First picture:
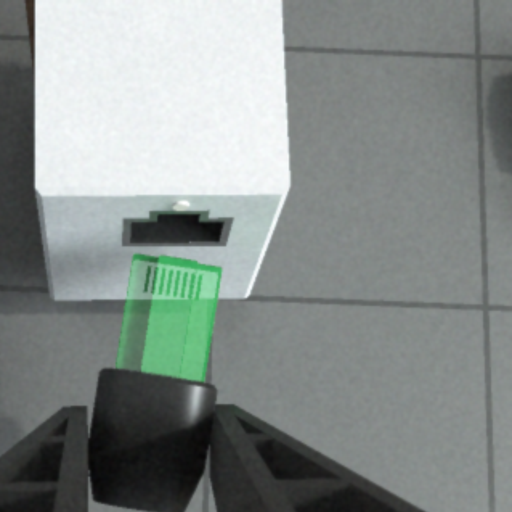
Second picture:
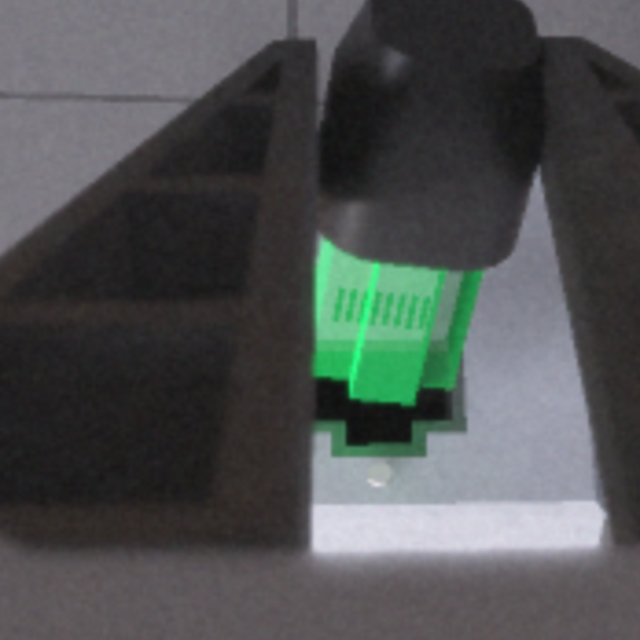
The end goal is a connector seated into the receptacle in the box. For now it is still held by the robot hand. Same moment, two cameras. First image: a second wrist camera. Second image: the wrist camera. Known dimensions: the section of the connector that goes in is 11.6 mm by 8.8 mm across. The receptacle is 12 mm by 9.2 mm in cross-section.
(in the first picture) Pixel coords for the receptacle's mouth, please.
(176, 232)

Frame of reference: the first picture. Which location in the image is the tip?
(176, 263)

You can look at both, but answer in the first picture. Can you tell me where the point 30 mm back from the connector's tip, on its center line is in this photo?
(140, 489)

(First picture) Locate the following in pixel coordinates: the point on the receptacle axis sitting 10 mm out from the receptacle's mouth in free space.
(178, 304)

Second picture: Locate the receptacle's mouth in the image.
(378, 386)

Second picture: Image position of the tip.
(378, 356)

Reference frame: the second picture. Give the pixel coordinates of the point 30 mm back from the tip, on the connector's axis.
(448, 48)

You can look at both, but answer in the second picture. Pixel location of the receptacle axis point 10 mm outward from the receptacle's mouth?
(378, 317)

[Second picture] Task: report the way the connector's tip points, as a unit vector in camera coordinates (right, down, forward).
[-0.16, 0.80, 0.58]

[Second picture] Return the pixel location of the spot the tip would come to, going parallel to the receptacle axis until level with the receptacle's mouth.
(378, 385)

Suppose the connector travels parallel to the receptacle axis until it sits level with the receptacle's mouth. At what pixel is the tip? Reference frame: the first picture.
(176, 232)

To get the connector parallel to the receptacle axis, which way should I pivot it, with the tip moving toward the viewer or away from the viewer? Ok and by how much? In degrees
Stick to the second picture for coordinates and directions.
Away, 14.6°

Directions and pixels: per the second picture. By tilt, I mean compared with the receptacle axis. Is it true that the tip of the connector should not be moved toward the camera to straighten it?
Yes

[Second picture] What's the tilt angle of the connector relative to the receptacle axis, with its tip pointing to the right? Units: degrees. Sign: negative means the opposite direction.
-9.3
